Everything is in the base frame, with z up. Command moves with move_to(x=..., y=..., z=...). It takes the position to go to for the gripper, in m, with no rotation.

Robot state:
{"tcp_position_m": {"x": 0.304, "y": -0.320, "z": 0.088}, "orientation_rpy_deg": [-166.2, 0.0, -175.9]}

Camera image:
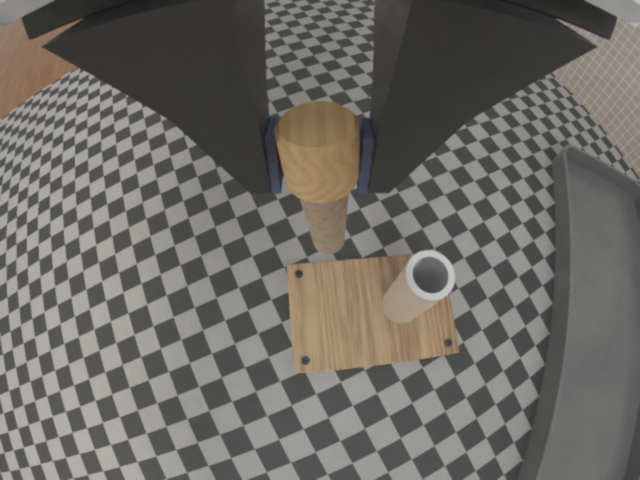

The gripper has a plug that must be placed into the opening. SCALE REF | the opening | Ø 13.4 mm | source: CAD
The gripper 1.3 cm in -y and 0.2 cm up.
move_to(x=0.304, y=-0.333, z=0.090)
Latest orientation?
[-166.2, 0.0, -175.9]
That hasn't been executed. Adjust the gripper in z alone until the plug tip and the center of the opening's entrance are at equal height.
move_to(x=0.304, y=-0.320, z=0.076)
